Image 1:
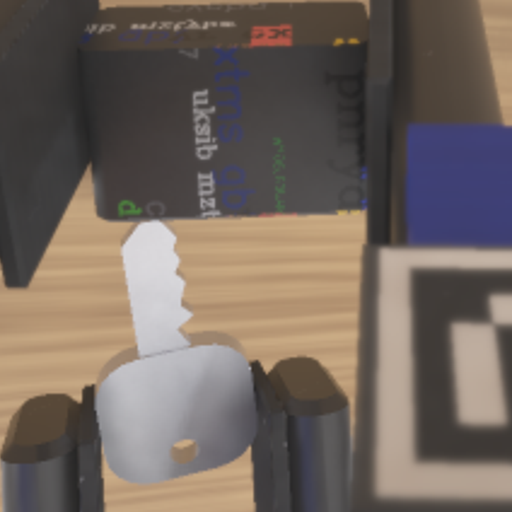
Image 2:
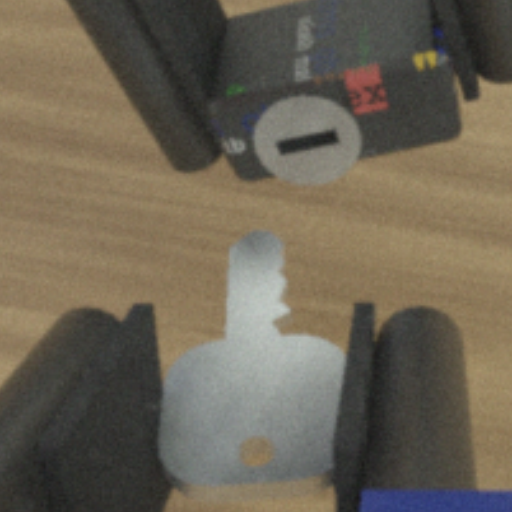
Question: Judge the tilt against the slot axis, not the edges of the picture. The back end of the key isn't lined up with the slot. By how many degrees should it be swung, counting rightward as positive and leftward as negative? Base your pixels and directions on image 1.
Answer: -3°
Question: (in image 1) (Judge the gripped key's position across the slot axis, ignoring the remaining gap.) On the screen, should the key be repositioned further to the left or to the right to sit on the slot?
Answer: It should be repositioned further to the right.
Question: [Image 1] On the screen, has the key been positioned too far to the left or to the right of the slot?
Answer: It has been positioned too far to the left.
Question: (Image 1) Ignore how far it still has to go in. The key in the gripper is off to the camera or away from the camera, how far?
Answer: Away from the camera, 8.2 mm.
